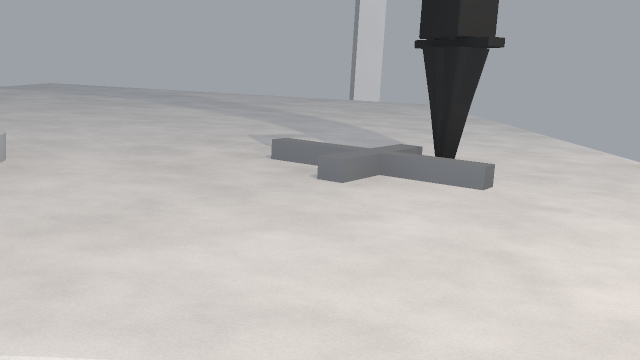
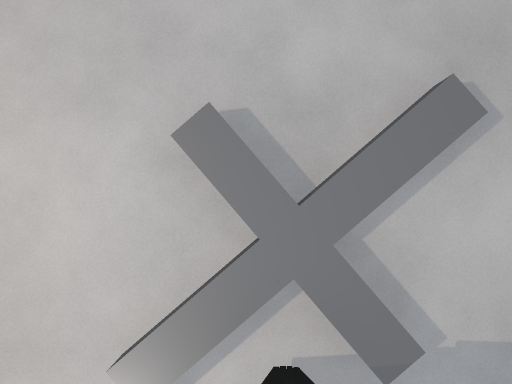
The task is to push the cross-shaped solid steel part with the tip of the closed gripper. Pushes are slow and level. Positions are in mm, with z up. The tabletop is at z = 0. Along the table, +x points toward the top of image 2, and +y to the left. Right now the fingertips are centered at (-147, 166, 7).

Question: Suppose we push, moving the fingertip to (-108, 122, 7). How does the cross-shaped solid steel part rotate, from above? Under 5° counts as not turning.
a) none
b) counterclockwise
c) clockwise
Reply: b

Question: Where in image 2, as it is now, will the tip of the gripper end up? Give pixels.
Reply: (404, 273)
